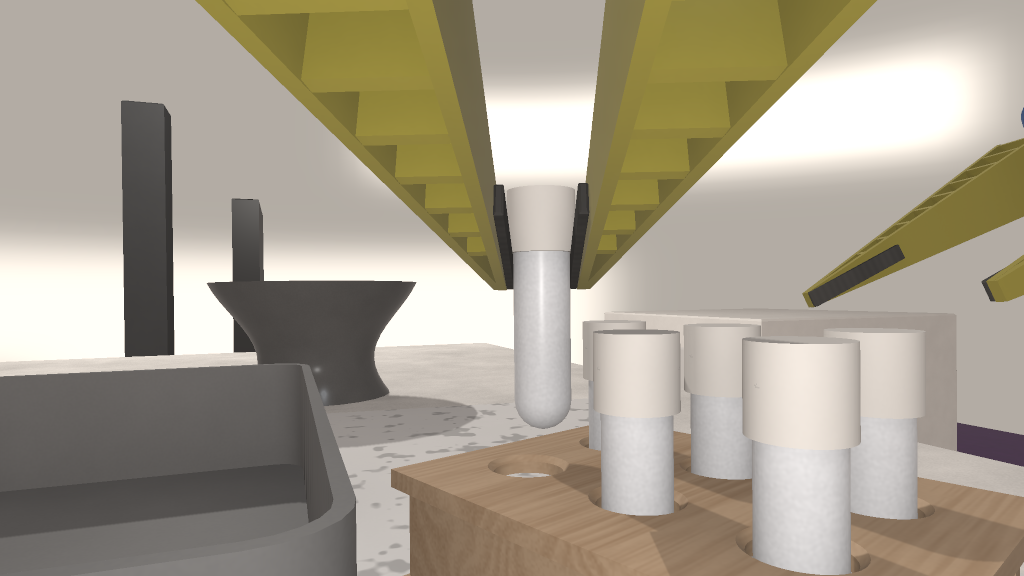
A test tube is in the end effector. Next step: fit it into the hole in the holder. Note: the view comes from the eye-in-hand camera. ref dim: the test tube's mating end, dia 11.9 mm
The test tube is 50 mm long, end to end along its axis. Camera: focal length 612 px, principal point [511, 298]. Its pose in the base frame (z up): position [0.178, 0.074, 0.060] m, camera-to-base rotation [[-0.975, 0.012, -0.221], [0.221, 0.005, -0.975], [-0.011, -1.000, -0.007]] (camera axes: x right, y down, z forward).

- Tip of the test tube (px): [543, 427]
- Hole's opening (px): [528, 465]
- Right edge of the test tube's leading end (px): [548, 427]
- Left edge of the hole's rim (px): [493, 465]
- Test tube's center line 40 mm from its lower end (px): [541, 237]
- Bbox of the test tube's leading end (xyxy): [537, 426, 548, 428]
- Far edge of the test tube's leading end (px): [543, 426]
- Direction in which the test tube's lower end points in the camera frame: [0.01, 1.00, 0.01]
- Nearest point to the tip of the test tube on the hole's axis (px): [528, 434]
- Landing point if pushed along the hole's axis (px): [543, 457]
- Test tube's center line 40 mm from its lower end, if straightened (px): [541, 237]
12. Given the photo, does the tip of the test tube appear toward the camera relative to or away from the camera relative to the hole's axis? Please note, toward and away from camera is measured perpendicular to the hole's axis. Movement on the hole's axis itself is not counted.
Away
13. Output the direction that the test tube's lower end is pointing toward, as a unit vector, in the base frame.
[0.00, 0.00, -1.00]
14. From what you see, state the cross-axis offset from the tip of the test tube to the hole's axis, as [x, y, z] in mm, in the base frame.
[4.6, 5.1, 0.0]
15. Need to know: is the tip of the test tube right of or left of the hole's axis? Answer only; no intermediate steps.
Right
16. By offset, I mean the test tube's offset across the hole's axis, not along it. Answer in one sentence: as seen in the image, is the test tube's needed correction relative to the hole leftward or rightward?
Its needed correction is leftward.
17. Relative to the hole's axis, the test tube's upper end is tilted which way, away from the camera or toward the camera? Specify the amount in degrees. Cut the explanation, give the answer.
0.0 degrees
